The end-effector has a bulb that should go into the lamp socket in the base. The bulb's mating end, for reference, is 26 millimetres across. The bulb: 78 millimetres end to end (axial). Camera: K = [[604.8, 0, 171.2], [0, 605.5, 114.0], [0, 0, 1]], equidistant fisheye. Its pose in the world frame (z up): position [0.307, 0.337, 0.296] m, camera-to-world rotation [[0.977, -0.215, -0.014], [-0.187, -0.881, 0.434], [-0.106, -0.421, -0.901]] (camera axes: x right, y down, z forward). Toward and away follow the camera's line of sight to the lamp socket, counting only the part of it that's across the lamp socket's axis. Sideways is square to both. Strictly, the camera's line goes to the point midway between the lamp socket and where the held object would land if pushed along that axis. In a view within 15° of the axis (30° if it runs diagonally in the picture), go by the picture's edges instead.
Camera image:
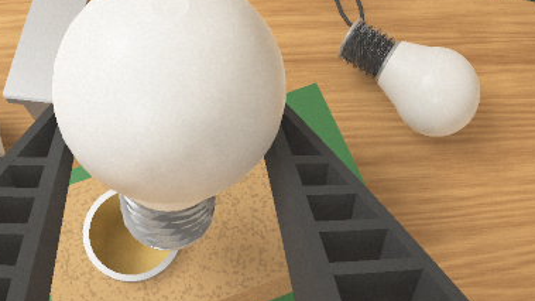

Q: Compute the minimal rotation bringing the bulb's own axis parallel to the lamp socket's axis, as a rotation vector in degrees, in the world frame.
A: [9, -8, 0]
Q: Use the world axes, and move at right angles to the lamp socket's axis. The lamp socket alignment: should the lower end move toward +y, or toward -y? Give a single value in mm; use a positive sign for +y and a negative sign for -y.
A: 1.6
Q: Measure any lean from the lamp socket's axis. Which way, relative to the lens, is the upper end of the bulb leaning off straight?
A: Away from the lens
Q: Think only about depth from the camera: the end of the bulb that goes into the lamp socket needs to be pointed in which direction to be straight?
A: Away from the camera
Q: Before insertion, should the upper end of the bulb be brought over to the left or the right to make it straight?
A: left
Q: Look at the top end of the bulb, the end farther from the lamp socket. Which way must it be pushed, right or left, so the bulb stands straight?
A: Left
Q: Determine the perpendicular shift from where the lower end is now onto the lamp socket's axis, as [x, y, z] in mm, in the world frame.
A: [-13.3, 1.6, 0.0]
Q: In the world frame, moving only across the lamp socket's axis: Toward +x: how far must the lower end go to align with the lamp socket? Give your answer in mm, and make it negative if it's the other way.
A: -13.3
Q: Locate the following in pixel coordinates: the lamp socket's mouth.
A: [131, 231]
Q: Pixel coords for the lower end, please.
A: [167, 210]
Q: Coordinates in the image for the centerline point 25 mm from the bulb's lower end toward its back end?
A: [168, 164]
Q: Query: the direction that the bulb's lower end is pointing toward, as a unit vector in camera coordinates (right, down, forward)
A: [-0.01, 0.58, 0.82]
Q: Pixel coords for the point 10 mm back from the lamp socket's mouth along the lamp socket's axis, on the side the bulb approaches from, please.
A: [126, 223]
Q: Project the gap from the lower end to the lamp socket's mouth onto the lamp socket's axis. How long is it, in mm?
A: 19.5 mm
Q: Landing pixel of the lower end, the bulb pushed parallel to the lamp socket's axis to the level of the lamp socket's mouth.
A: [175, 227]
